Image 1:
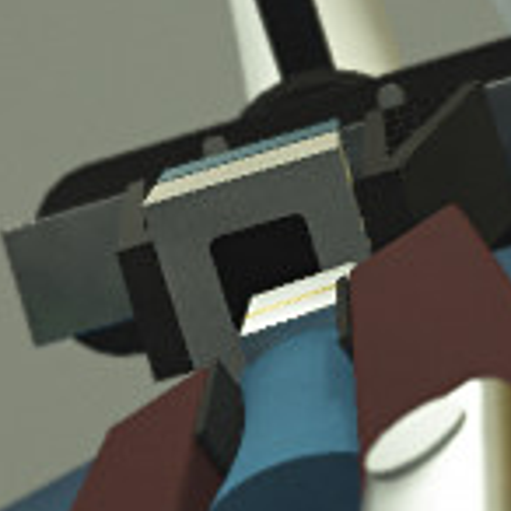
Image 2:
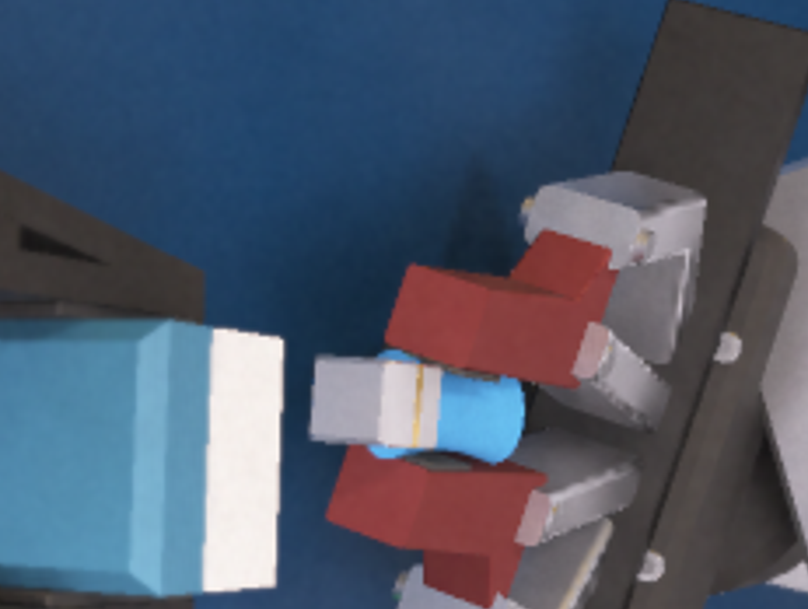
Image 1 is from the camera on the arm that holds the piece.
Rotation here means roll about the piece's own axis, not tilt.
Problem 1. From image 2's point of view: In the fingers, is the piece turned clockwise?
no

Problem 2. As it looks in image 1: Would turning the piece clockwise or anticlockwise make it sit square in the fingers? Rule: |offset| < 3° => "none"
anticlockwise

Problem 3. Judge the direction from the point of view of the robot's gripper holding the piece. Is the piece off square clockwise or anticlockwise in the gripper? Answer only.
clockwise

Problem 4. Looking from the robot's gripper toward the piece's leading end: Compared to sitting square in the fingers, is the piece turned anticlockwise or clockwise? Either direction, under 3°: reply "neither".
clockwise
